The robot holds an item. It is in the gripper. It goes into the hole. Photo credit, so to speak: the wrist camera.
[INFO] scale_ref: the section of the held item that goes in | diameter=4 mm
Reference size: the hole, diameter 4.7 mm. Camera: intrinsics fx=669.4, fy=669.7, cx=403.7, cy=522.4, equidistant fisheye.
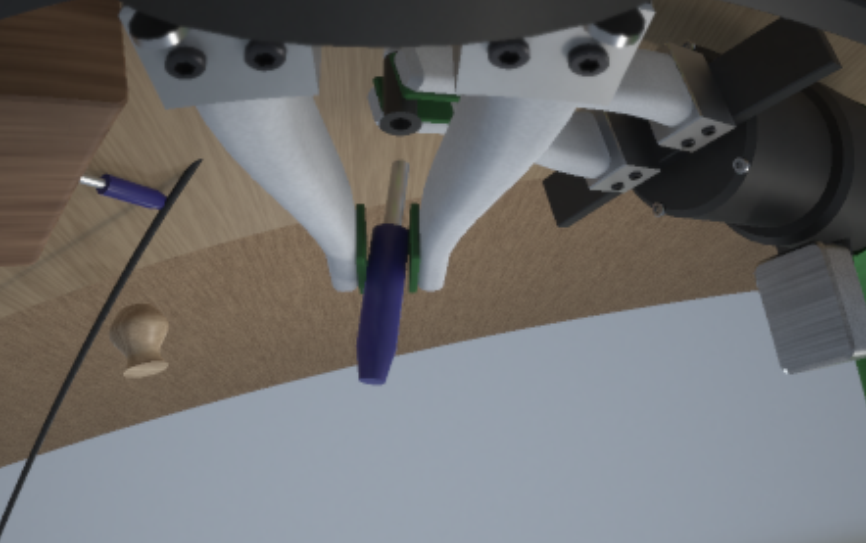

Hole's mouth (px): (400, 124)
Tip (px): (401, 163)
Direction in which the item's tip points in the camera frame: [0.11, -0.99, 0.04]
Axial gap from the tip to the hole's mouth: 5.6 mm
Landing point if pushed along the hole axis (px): (400, 143)
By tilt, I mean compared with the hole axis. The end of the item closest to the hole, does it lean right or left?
It leans right.
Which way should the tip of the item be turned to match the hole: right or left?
Left
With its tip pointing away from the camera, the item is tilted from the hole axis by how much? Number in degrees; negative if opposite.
0
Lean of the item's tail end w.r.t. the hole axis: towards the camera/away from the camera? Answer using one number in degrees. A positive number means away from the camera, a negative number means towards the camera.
0
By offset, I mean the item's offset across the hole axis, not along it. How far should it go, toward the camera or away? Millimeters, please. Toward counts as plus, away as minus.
+7.6 mm
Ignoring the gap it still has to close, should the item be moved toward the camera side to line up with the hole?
Yes
